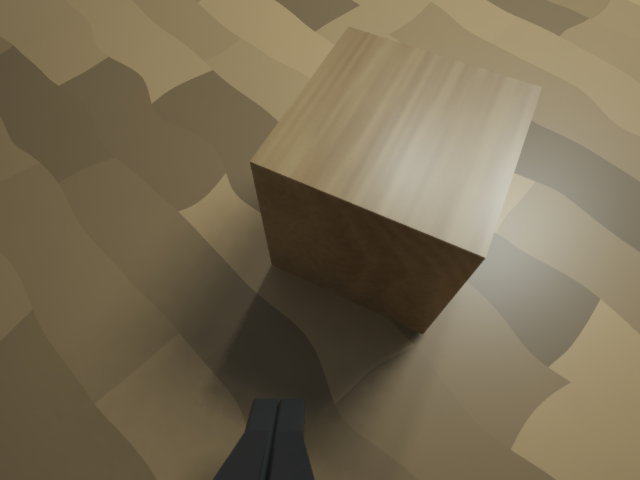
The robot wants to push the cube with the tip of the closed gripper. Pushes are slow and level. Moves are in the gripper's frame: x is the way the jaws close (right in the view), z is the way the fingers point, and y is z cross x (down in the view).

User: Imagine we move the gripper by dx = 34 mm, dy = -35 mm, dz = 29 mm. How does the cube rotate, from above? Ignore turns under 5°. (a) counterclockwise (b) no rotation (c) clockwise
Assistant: a

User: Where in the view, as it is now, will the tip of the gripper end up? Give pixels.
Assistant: [389, 262]

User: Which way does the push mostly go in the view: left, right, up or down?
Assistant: up

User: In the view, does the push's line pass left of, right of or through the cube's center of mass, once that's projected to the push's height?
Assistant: Right of it
